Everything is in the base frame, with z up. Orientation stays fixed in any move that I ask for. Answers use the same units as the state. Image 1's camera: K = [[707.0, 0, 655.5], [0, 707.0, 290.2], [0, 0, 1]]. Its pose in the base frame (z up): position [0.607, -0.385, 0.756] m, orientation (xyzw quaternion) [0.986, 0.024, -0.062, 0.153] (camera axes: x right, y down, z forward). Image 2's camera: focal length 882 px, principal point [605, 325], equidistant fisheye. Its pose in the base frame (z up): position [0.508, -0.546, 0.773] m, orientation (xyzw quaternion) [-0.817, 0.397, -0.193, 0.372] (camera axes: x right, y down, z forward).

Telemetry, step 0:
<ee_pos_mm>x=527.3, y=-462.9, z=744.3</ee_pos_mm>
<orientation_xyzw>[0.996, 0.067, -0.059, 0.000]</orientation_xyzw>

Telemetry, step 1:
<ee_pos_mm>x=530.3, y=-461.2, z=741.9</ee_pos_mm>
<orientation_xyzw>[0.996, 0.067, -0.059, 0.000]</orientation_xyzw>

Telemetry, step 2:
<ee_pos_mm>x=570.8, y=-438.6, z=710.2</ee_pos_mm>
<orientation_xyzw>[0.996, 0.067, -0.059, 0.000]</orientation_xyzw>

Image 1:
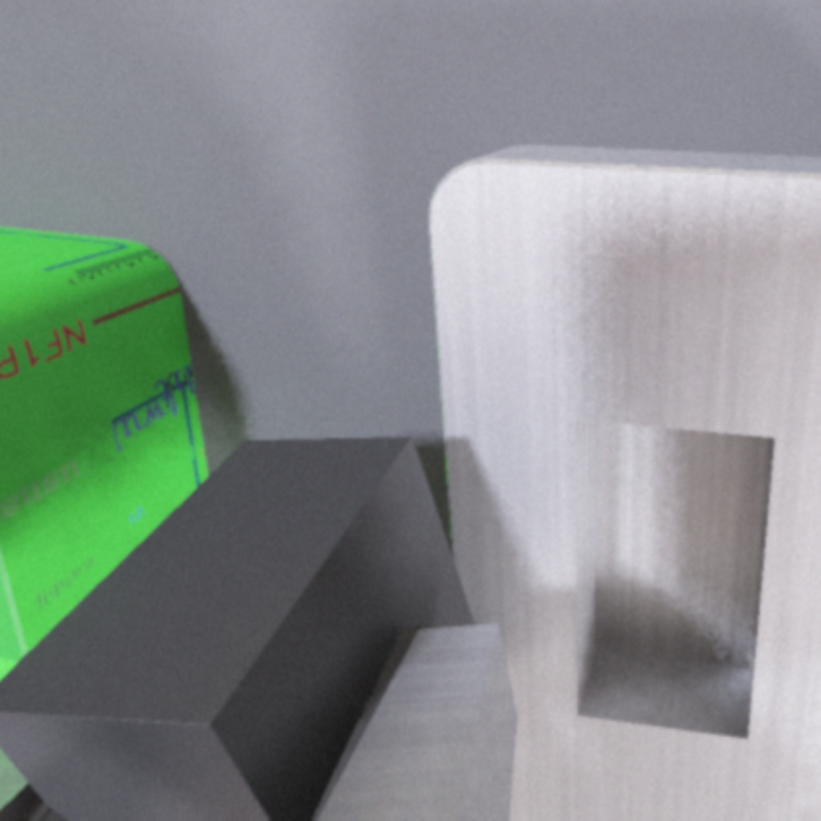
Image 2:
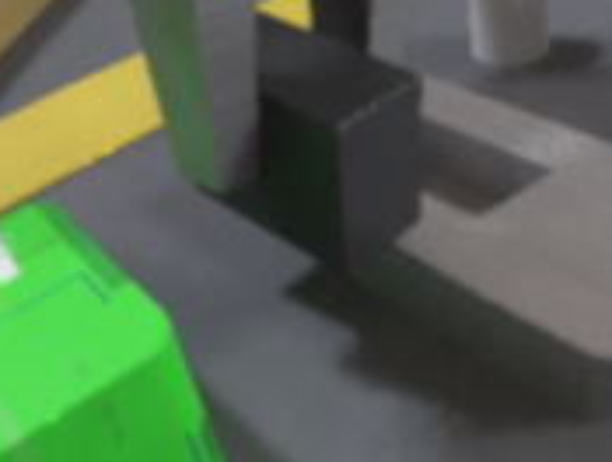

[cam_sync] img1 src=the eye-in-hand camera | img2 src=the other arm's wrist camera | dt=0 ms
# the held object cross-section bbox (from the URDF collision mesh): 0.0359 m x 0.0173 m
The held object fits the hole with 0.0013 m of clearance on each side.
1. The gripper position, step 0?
x=527.3, y=-462.9, z=744.3

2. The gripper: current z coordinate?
710.2 mm
